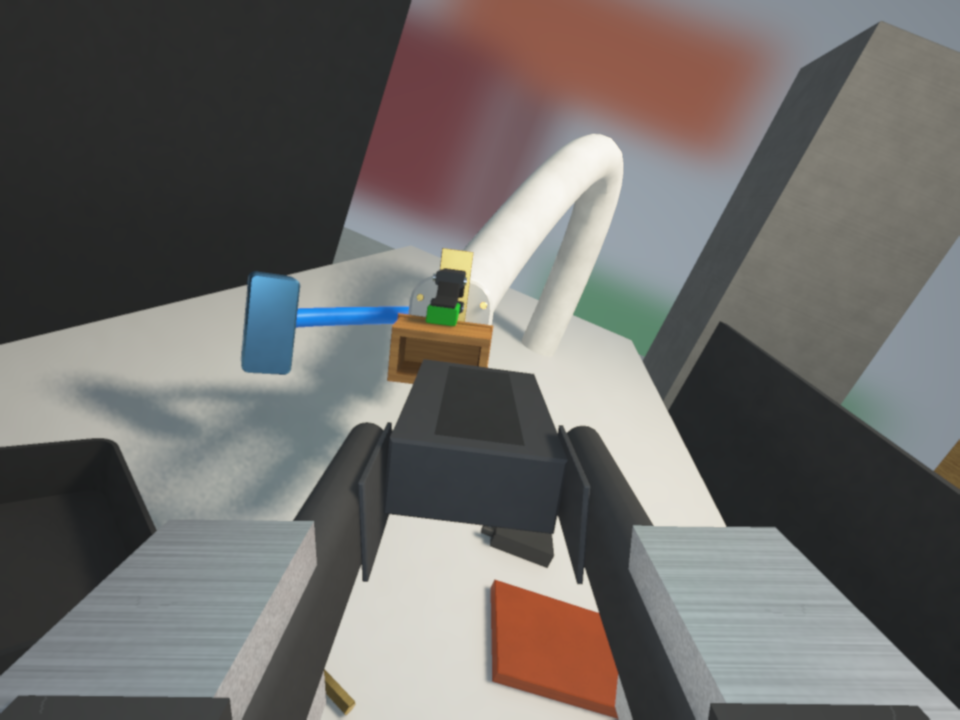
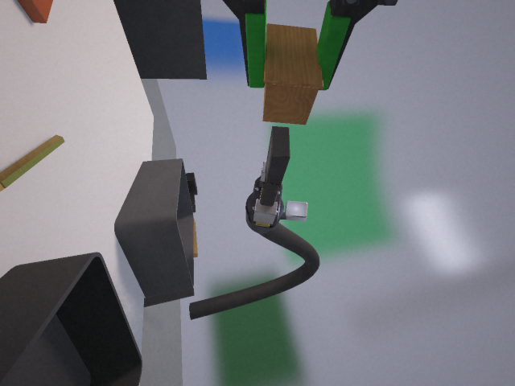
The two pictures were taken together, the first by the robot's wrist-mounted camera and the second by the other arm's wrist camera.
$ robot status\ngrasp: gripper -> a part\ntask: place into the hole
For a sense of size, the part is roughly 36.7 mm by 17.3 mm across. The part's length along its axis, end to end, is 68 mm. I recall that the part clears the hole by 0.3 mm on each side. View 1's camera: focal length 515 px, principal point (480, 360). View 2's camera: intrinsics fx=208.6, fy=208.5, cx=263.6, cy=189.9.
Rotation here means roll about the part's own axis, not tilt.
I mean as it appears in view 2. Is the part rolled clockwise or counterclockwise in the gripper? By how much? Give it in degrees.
Counterclockwise, 7°
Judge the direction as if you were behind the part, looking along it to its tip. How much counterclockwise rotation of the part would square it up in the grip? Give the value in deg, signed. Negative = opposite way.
7
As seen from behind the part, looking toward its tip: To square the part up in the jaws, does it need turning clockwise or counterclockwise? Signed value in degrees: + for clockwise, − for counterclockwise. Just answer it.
-7
